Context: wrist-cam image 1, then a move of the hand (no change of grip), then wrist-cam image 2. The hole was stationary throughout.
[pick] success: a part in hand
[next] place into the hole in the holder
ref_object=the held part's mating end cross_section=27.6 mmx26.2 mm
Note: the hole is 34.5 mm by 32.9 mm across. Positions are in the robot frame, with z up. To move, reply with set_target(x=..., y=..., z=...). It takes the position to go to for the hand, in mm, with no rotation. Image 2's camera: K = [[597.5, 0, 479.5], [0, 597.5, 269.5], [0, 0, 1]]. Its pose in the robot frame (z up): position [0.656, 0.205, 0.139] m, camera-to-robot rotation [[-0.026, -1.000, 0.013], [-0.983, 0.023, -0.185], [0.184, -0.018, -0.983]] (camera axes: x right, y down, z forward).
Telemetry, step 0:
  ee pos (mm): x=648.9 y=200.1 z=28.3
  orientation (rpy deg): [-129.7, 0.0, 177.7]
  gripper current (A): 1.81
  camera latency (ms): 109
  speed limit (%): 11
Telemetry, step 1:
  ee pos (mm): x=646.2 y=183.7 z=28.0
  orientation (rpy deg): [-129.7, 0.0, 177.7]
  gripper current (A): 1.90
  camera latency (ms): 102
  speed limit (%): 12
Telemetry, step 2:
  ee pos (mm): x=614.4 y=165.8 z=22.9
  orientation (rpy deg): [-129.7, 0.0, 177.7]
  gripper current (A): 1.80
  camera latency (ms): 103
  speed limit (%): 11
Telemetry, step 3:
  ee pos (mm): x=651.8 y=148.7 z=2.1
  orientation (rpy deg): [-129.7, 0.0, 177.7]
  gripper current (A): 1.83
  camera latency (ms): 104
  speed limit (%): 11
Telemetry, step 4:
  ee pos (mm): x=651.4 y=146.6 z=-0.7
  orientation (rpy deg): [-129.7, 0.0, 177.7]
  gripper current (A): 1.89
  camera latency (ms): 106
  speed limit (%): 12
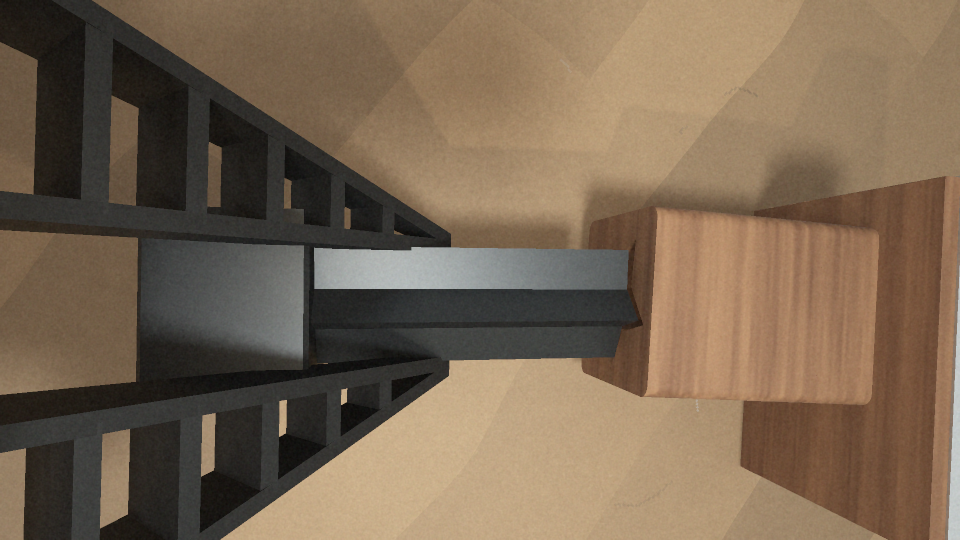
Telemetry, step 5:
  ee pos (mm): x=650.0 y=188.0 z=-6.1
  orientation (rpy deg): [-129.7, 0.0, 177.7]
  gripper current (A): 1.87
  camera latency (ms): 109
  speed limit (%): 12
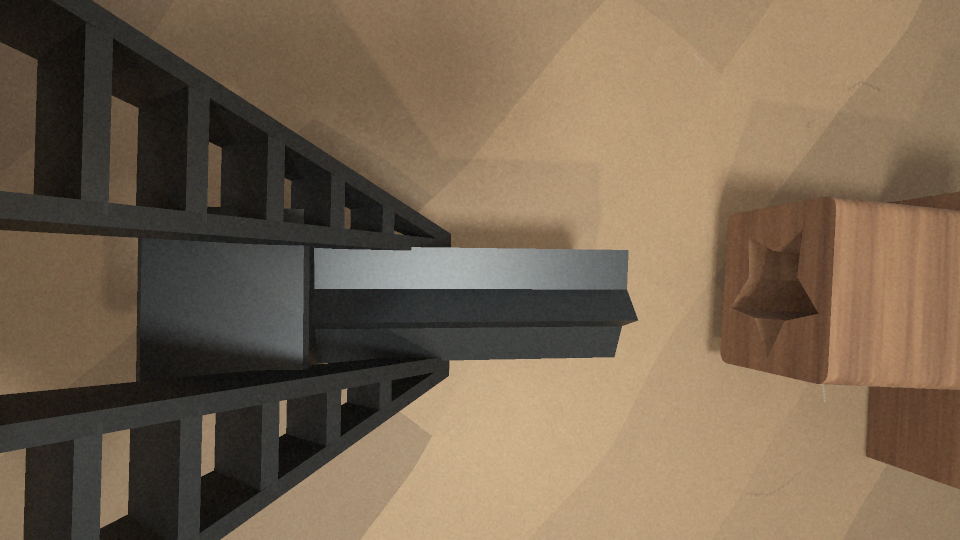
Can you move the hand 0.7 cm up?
set_target(x=650.0, y=188.0, z=0.9)
